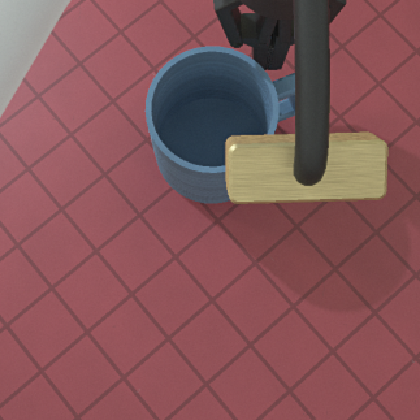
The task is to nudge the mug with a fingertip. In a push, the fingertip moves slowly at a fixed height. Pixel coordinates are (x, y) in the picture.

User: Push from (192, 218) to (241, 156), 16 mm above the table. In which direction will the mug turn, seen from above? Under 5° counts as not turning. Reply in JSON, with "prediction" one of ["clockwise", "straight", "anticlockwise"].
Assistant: {"prediction": "anticlockwise"}

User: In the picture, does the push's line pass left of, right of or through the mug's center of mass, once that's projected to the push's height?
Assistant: Right of it
